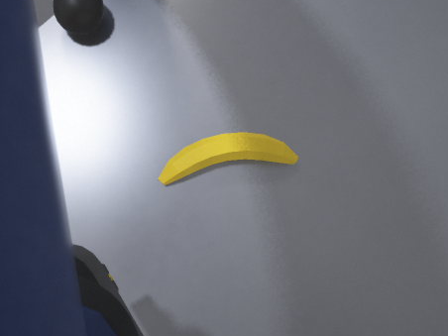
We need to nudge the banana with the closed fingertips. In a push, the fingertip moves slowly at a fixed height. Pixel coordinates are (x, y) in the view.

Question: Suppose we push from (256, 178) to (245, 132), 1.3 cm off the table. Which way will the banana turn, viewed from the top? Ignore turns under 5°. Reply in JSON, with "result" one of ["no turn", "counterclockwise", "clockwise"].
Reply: {"result": "counterclockwise"}
